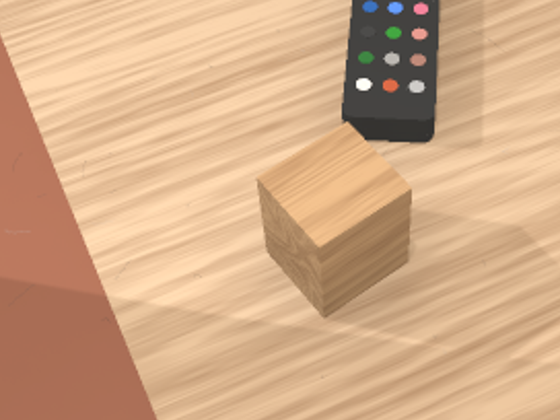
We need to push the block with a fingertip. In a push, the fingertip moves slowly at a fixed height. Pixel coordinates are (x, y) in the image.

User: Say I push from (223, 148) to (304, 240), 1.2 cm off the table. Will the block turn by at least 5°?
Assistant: Yes.
